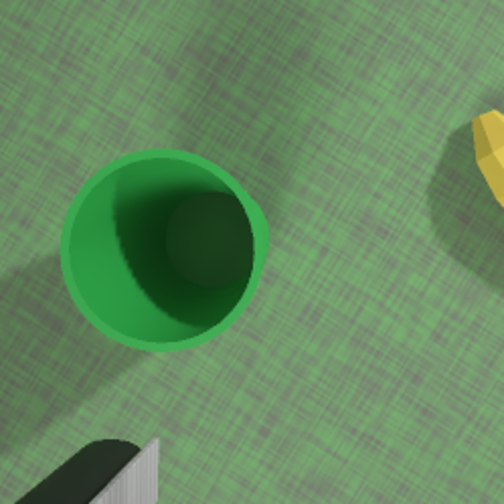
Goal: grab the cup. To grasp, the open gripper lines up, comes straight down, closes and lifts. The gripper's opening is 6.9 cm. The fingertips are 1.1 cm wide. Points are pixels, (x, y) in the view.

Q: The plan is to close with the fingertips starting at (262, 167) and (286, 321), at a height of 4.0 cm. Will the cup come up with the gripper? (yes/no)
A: no
